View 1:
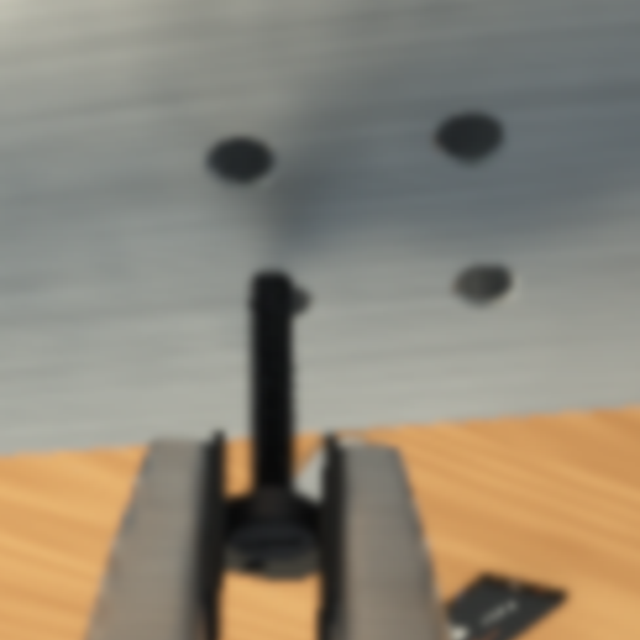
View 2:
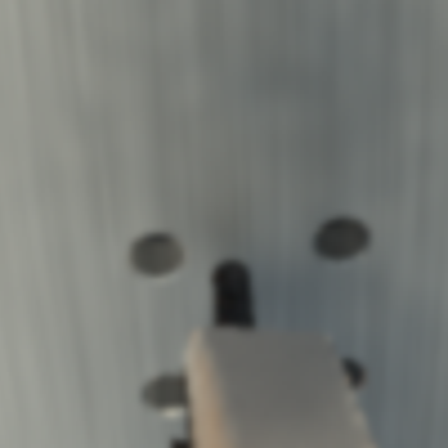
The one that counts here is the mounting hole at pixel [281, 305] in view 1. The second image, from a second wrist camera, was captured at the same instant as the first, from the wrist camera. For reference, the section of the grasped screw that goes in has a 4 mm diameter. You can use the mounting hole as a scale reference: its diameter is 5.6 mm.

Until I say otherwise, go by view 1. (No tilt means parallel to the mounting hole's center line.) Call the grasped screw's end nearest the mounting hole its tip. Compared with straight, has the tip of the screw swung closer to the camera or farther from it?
closer
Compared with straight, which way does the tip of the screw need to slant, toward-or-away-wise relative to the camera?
Away from the camera
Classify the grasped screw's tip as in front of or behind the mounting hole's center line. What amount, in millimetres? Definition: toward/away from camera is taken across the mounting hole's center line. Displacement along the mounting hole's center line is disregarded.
In front, 7.2 mm
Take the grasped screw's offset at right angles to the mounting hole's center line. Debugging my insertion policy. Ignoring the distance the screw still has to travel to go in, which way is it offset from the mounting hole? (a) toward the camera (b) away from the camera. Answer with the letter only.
a
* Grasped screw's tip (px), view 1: [271, 281]
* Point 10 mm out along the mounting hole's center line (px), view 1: [279, 392]
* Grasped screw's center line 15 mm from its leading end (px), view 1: [272, 427]
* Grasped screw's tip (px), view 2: [230, 273]
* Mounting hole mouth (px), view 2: [157, 258]
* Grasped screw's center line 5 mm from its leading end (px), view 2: [232, 305]
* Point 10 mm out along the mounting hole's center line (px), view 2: [161, 318]
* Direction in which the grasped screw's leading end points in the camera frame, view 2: [-0.04, -0.42, 0.91]
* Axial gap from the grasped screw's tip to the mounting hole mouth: 3.1 mm
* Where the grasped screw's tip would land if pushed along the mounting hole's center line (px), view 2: [227, 255]
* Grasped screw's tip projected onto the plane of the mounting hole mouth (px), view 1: [272, 254]
